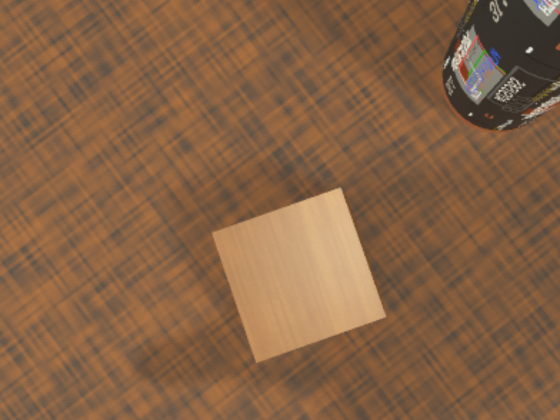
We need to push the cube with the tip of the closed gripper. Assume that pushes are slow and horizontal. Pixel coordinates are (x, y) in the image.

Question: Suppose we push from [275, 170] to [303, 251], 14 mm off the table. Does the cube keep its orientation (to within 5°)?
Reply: Yes

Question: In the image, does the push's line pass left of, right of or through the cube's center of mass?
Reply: Through it

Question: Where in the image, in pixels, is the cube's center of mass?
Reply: [307, 268]
